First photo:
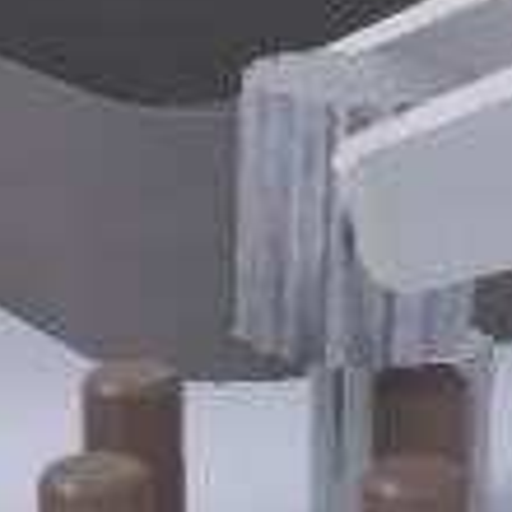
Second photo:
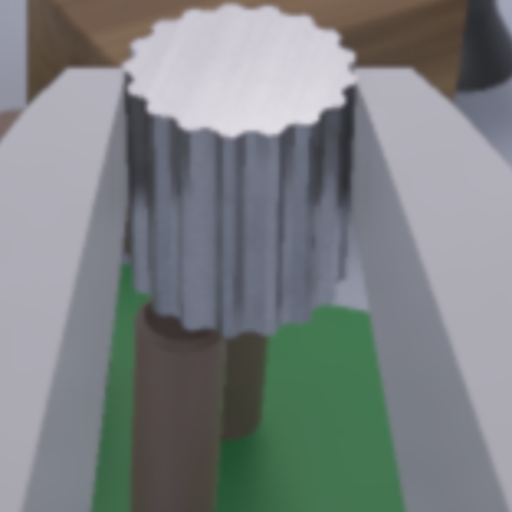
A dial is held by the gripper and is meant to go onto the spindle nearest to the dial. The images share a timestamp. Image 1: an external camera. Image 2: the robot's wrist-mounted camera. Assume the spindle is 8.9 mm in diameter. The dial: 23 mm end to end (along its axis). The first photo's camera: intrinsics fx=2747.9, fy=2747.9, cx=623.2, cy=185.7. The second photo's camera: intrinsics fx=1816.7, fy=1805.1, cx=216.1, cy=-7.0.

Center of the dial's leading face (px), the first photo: [353, 330]
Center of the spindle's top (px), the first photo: [420, 374]
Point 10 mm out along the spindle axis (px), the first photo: [421, 264]
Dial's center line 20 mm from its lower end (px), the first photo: [362, 113]
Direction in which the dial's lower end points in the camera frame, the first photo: [-0.07, 0.96, 0.27]
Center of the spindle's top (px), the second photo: [181, 315]
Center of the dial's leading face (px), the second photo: [238, 262]
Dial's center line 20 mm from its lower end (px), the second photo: [240, 96]
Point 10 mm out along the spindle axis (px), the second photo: [186, 233]
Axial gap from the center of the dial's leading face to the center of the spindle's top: 2.8 mm
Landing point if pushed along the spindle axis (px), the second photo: [237, 284]
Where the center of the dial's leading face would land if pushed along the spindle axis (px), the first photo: [353, 360]
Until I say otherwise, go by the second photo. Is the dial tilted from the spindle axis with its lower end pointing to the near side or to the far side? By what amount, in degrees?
Far side, 2°
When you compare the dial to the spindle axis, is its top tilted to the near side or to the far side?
Near side
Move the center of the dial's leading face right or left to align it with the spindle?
Left
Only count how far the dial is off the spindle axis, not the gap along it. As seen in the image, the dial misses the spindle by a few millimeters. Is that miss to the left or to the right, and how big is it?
To the right, 5.2 mm
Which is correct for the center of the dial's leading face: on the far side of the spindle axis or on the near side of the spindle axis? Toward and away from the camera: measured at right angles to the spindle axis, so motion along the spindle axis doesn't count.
Far side
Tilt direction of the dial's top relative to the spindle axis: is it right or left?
Left
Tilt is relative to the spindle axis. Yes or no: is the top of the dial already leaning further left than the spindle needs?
yes
